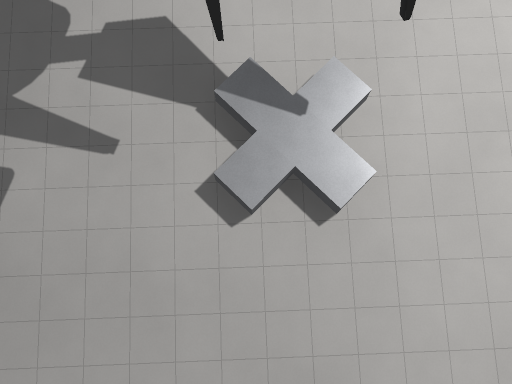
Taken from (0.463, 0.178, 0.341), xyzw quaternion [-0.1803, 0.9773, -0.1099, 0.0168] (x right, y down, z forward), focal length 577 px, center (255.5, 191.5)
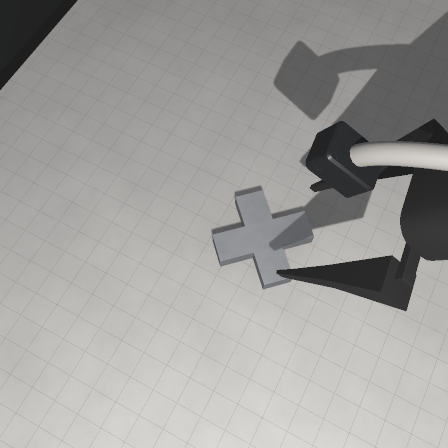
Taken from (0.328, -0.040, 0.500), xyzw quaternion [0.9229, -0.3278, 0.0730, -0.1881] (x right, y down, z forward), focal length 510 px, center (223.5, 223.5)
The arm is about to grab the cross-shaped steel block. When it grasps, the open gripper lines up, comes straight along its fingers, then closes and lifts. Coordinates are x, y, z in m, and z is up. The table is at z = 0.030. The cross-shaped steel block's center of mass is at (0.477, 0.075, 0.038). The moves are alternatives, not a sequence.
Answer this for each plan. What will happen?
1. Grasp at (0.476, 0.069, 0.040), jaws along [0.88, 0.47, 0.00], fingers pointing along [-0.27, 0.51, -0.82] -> It slips out of the fingers as they lift.
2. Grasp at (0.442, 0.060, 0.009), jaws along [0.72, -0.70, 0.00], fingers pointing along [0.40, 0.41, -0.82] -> A finger hits the table on the way in.
